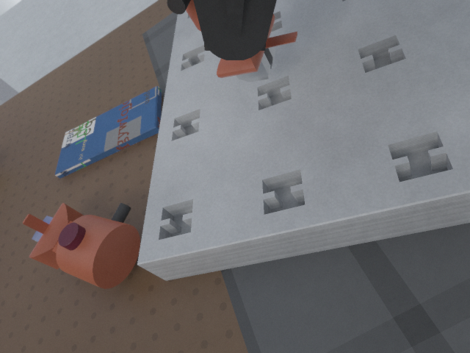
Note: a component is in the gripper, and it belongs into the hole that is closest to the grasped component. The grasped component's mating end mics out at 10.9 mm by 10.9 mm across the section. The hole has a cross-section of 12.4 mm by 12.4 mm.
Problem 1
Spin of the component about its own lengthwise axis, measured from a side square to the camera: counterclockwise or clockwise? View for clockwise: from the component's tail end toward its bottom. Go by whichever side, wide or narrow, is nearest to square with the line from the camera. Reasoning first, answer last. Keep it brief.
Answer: Across its bottom, its midline runs from (251, 74) to (270, 71)
Square to the camera, that would run from (252, 78) to (270, 67)
So it's rolled about 32° clockwise
So: clockwise
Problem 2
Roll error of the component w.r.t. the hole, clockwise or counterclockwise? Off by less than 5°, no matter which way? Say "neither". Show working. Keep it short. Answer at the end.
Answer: Across its bottom, its midline runs from (251, 74) to (270, 71)
Matched to the hole, that would run from (251, 76) to (271, 69)
So it's rolled about 17° clockwise
So: clockwise
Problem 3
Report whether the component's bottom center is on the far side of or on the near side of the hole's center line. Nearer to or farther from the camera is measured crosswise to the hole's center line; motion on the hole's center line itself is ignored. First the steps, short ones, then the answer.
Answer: Bottom at (261, 72), hole at (273, 92)
Gap along the axis ≈ 11.8 mm
Pushed straight in, it lands at (274, 96)
Its miss has a component of 3.8 px to the near side
Scale that way ≈ 1.8 px/mm
Offset = 3.8 / 1.8 = 2.1 mm
So: near side
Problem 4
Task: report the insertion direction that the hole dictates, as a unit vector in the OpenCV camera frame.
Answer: [0.44, 0.52, 0.73]
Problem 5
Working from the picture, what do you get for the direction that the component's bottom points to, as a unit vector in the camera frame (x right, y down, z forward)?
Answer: [0.44, 0.54, 0.72]
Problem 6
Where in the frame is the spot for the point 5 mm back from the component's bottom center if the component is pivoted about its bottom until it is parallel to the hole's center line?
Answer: (255, 61)
